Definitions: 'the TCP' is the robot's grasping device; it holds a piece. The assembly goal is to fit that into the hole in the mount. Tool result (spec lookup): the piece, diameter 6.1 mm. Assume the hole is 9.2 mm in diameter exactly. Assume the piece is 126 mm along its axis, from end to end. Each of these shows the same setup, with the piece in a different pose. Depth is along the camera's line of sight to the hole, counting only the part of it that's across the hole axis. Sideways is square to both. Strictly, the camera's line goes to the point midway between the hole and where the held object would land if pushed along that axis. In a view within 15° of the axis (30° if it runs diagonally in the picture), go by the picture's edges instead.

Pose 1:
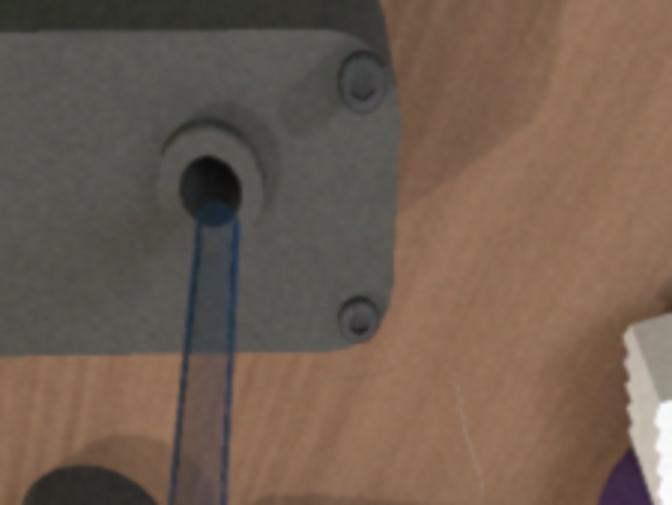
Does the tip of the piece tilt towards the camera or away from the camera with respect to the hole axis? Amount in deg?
0°
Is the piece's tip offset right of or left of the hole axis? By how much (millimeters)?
1 mm right
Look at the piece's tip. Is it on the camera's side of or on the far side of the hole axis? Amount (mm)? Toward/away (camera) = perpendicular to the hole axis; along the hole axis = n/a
0 mm

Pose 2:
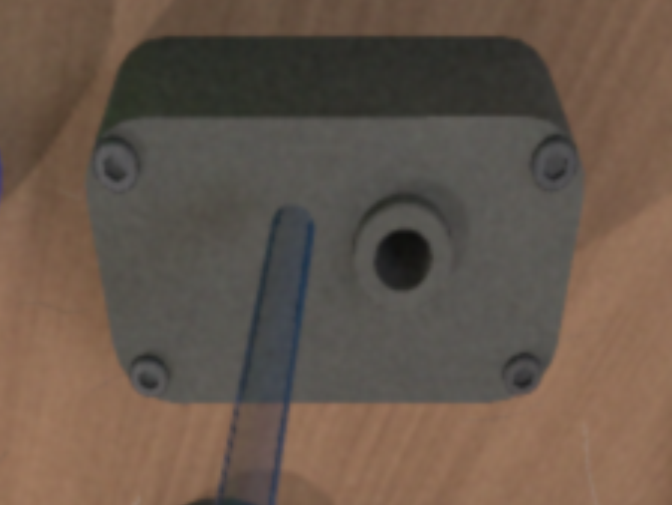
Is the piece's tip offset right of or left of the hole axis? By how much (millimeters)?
16 mm left
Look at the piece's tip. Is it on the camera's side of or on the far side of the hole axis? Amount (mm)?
12 mm to the camera's side

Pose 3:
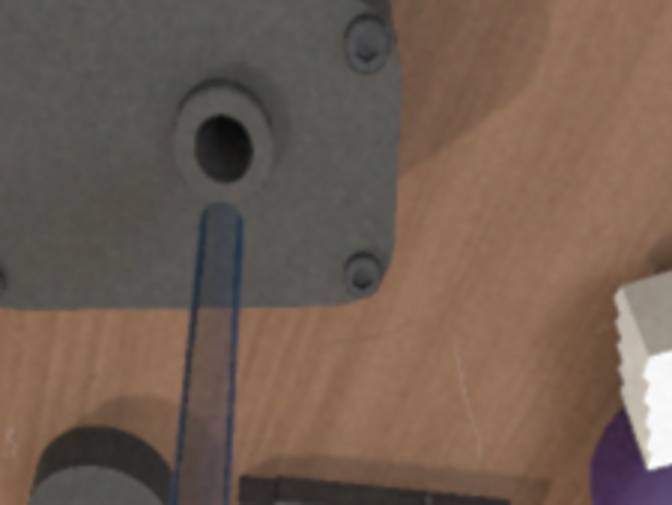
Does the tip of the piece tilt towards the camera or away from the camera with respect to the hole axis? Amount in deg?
0°
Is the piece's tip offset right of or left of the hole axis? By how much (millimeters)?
1 mm right
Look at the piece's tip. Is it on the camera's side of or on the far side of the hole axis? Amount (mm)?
1 mm to the camera's side

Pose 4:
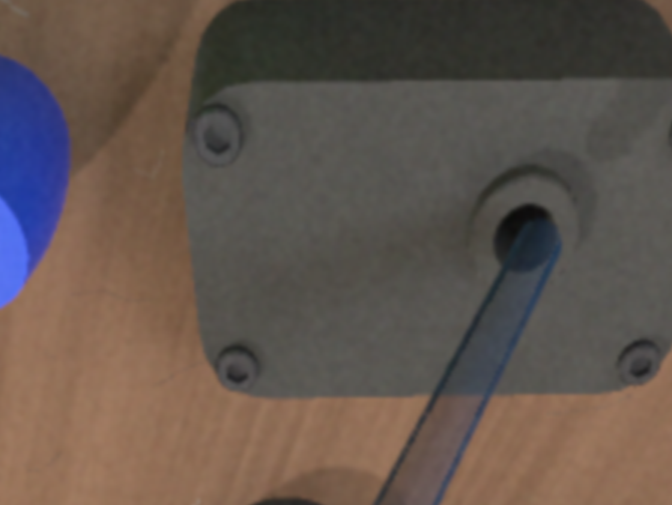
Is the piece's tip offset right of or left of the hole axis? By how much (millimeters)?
2 mm right
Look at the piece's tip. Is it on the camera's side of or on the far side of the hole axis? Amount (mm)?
3 mm to the camera's side

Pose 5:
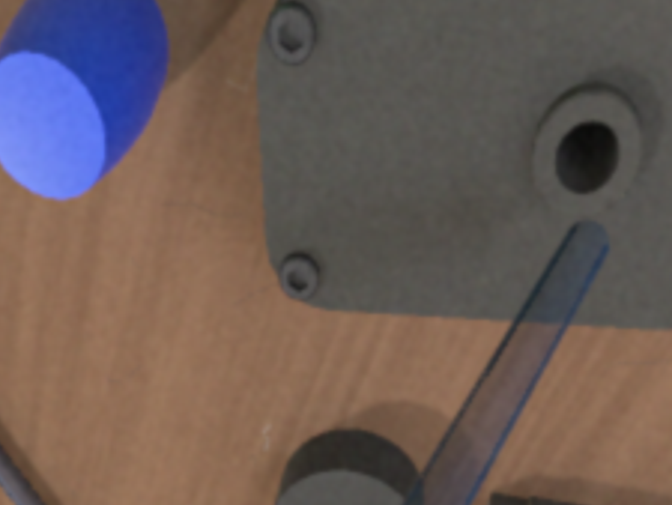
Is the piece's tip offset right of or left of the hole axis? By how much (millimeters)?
1 mm left
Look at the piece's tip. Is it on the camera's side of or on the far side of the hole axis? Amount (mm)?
2 mm to the far side
